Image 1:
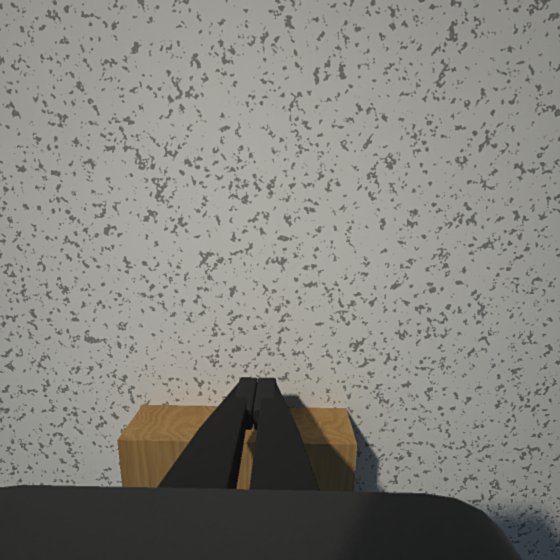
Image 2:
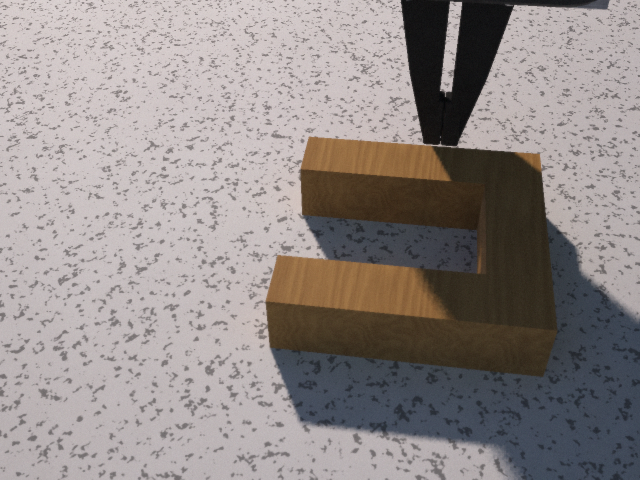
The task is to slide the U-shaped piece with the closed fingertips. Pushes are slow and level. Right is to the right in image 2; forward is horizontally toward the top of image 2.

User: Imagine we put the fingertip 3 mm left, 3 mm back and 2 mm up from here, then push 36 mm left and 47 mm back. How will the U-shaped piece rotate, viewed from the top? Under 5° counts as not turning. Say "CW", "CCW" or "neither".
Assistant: CCW
